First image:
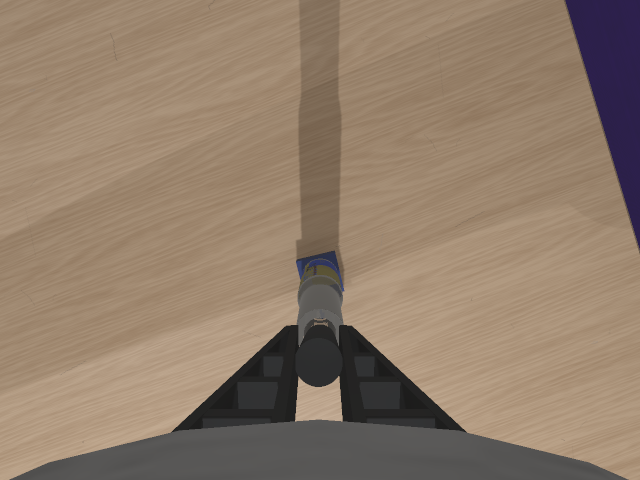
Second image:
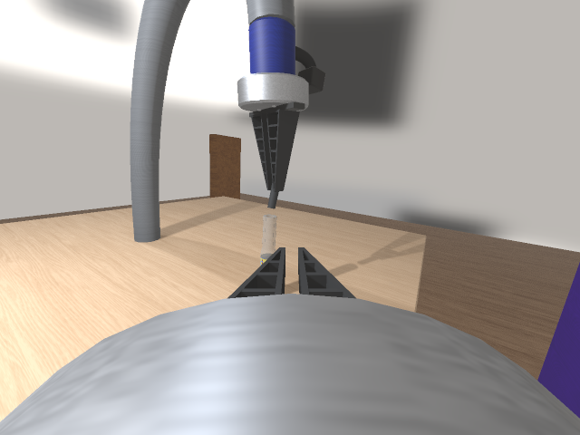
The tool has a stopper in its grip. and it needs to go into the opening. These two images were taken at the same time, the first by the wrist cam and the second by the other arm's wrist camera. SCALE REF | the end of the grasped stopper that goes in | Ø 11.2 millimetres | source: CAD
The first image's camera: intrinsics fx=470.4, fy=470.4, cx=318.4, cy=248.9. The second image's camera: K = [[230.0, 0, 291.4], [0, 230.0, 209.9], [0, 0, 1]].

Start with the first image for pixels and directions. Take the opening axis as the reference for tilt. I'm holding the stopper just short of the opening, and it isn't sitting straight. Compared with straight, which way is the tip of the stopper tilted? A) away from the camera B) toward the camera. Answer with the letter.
A
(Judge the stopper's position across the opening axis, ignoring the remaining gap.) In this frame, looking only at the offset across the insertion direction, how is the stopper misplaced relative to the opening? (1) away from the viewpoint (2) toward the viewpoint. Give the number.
2
